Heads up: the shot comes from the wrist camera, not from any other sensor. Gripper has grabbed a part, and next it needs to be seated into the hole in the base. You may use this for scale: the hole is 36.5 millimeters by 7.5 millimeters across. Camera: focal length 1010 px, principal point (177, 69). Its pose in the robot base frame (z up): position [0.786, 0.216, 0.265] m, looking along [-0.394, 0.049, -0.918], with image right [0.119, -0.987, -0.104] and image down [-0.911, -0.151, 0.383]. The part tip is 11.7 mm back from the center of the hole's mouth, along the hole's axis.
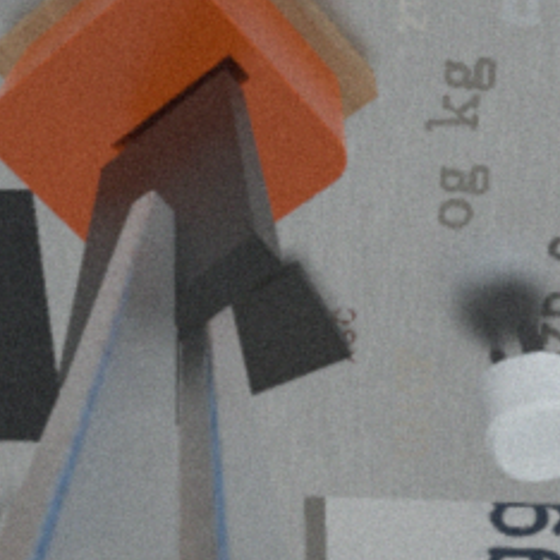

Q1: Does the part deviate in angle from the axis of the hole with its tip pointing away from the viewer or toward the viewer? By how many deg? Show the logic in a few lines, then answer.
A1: Tip at (171, 128)
30 mm back along its center line: (170, 177)
If it were straight, that would be at (154, 197)
The difference has a component of 22.4 px toward the viewer
At about 4.62 px/mm, that's 22.4 / 4.62 = 4.8 mm
Its back end leans asin(4.8 / 30) = 9° that way, so its tip points away from the viewer
Answer: away, 9 degrees
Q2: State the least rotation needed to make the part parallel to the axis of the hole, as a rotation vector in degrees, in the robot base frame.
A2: [-5, -9, 0]
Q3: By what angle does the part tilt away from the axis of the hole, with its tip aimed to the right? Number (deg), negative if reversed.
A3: -4
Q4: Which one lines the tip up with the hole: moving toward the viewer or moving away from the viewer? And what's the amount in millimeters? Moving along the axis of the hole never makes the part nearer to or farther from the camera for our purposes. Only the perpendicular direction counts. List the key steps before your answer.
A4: Tip at (171, 128), hole at (179, 113)
Gap along the axis ≈ 11.7 mm
Pushed straight in, it lands at (177, 106)
Its miss has a component of 6.5 px toward the viewer
Scale that way ≈ 3.96 px/mm
Offset = 6.5 / 3.96 = 1.6 mm
Answer: away, 1.6 mm
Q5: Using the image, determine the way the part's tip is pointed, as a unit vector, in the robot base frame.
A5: [-0.15, 0.09, -0.98]
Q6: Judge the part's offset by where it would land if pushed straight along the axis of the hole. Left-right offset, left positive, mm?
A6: 0.8 mm
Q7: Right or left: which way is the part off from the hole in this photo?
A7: It's off to the left.
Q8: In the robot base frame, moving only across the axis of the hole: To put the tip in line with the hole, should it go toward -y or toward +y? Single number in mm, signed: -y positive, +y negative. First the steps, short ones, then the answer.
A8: Move to the right ≈ 0.8 mm, along [-0.10, -1.00, 0.00]
Move away from the viewer ≈ 1.6 mm, along [-1.00, 0.10, 0.00]
y: 0.8 × -1.0 + 1.6 × 0.1 = -0.6 mm
Answer: 0.6
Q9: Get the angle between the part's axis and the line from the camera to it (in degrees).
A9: 18 degrees
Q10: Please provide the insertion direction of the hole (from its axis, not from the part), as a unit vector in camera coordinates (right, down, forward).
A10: [0.10, -0.38, 0.92]
